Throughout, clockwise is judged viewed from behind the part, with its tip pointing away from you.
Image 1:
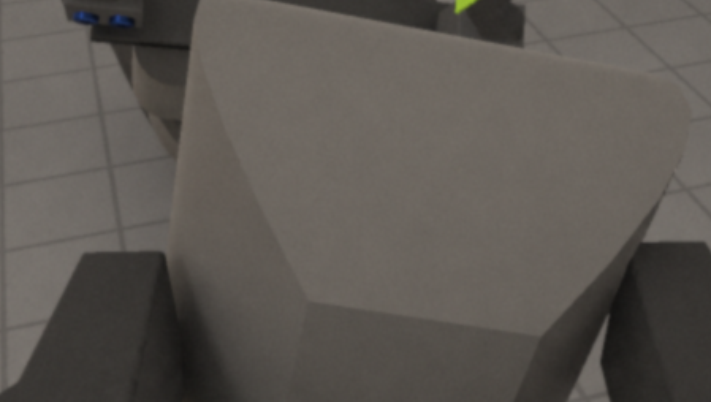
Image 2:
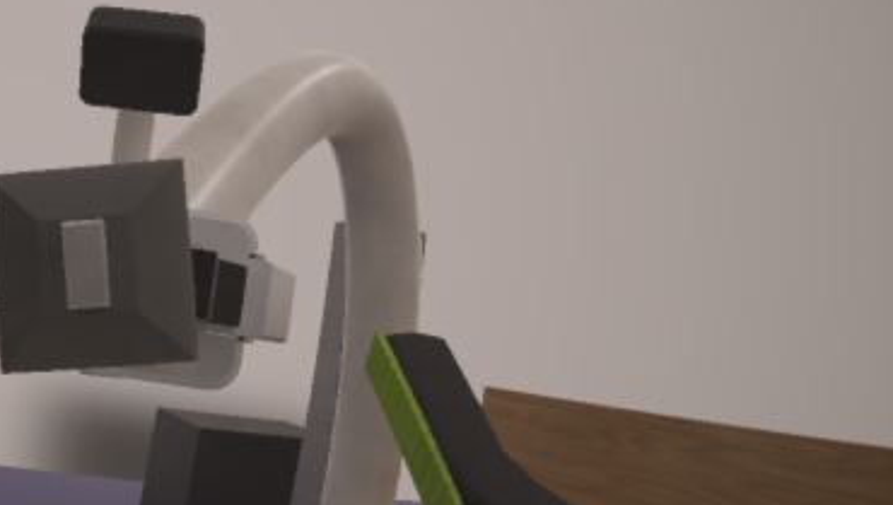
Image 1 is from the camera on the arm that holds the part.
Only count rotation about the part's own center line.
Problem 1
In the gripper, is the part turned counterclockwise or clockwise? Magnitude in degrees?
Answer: 12.9 degrees clockwise
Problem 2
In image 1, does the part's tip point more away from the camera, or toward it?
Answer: away
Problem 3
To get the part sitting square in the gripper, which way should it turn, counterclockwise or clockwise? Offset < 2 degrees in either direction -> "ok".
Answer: counterclockwise
